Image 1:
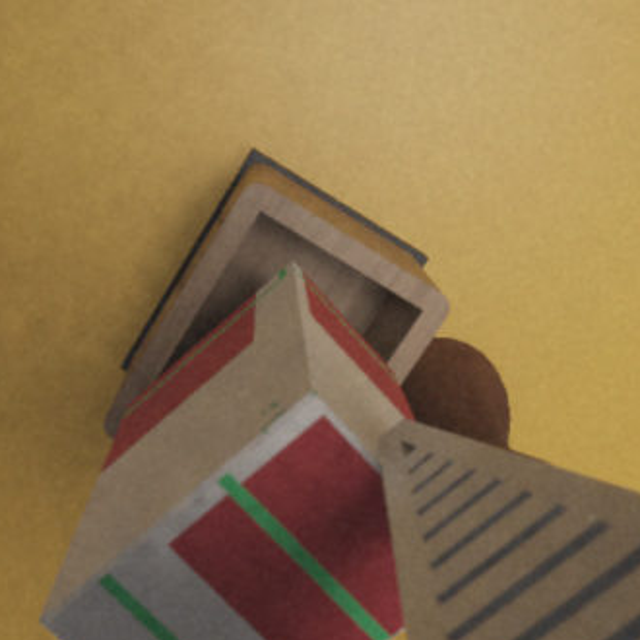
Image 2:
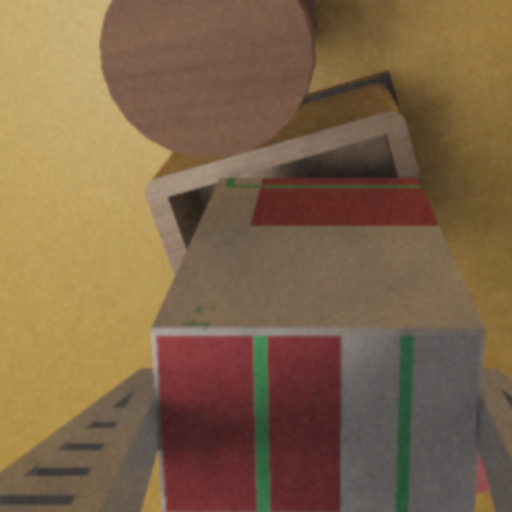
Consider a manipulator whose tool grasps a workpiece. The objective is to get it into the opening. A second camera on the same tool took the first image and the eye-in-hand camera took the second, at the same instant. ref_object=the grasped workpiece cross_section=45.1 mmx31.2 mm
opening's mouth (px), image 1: x=273, y=367
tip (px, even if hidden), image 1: x=260, y=386
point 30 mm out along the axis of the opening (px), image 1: x=275, y=422
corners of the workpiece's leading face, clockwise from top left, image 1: x=134, y=402, x=292, y=265, x=388, y=370, x=231, y=500
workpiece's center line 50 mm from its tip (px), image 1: x=259, y=498
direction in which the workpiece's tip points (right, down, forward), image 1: [0.00, -0.24, 0.97]
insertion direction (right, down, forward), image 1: [0.00, -0.24, 0.97]
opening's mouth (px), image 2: x=300, y=242
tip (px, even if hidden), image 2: x=318, y=241
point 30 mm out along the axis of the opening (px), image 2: x=296, y=295
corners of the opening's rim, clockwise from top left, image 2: x=167, y=196, x=386, y=133, x=429, y=286, x=219, y=343
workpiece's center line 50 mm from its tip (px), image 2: x=318, y=342
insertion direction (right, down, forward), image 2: [0.00, -0.24, 0.97]
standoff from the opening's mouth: 1.5 mm
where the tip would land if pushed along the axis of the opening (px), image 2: x=318, y=238
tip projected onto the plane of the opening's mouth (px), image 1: x=260, y=384
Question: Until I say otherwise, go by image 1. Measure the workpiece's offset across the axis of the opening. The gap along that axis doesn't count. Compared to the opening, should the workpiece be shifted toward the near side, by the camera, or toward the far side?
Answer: Toward the near side, 3.6 mm.
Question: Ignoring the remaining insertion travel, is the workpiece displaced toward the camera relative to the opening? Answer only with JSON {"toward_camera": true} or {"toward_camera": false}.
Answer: {"toward_camera": false}
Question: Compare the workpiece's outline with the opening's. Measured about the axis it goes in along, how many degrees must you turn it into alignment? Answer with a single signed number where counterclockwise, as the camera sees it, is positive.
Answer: +16 degrees
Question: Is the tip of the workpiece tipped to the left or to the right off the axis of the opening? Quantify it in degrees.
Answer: 0°
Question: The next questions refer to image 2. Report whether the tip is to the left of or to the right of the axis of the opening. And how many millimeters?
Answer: right, 4.4 mm
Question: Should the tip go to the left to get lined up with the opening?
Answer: yes
